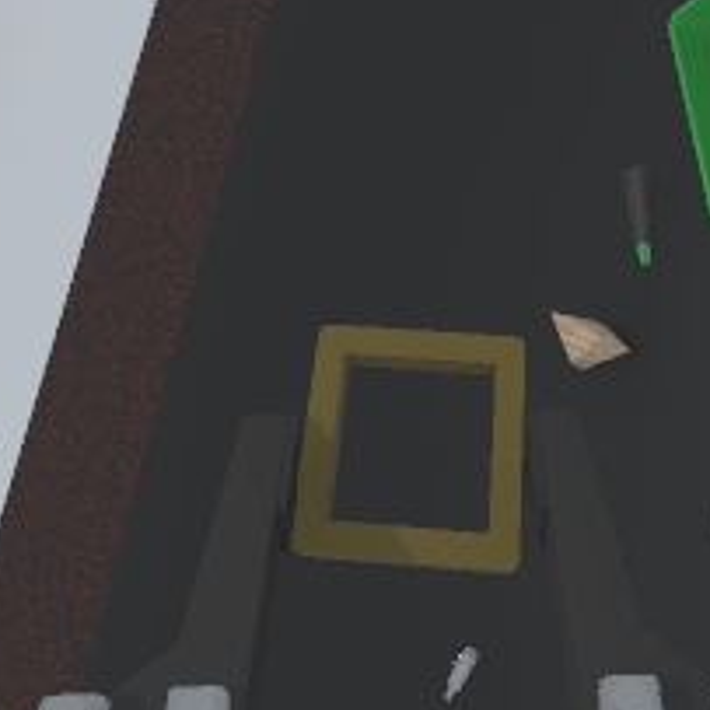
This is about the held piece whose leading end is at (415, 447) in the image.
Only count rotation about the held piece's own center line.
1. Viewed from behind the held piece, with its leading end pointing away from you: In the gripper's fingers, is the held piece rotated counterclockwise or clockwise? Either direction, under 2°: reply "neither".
clockwise

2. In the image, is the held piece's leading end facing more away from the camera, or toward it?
away

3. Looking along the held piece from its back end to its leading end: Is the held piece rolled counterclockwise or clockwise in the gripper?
clockwise

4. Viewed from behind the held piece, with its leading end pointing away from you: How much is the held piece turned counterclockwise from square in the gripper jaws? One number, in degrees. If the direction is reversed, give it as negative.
-6.0
